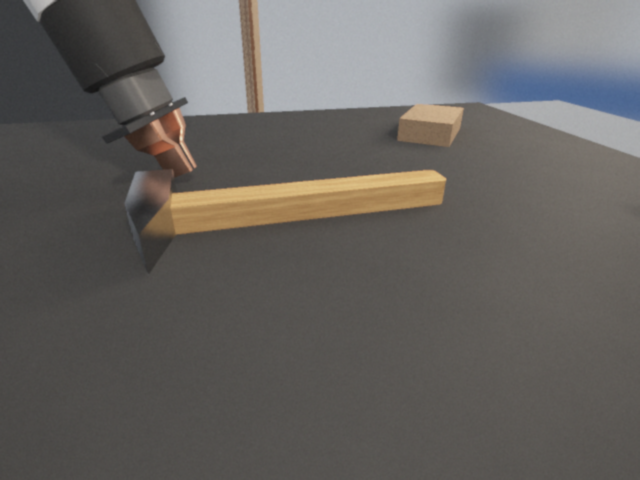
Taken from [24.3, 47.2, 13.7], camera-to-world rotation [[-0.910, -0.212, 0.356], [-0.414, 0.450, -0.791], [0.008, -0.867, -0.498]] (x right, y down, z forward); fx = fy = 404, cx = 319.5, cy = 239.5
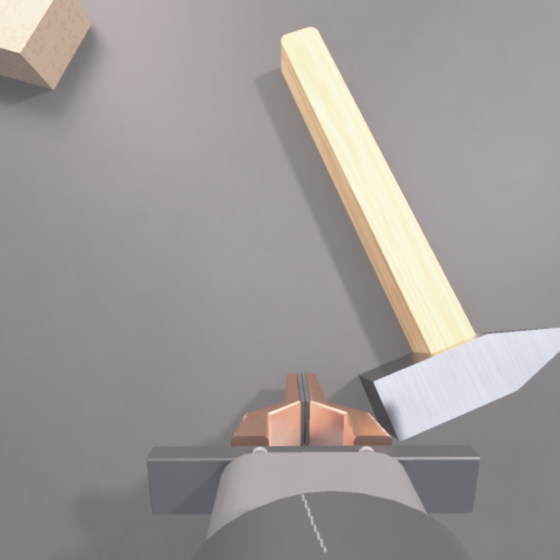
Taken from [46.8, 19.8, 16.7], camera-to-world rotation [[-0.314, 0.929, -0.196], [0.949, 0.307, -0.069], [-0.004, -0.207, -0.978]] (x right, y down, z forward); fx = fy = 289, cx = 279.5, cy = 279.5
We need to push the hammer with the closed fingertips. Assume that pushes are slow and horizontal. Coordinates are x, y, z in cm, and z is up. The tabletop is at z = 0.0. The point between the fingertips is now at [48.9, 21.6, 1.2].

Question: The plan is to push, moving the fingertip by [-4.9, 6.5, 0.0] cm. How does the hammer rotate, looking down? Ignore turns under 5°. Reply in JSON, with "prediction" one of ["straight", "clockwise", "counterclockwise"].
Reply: {"prediction": "straight"}

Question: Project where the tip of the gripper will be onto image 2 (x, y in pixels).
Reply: [447, 340]

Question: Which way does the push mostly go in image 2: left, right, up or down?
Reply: right

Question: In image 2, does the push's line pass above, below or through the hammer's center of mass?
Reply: Through it
